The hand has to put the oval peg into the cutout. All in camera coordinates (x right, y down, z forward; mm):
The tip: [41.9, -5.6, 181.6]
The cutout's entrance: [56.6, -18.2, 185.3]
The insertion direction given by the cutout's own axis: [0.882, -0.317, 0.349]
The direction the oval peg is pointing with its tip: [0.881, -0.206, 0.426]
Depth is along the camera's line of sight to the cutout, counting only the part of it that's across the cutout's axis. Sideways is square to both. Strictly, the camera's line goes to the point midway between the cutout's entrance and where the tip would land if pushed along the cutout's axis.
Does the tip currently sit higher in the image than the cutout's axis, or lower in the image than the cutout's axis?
Lower
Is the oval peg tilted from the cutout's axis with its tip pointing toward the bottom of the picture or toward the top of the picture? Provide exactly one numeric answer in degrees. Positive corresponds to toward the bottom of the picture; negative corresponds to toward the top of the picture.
6
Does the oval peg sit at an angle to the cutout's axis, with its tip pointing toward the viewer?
No
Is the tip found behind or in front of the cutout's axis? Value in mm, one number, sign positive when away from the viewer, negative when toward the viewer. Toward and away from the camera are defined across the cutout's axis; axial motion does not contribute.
3.2
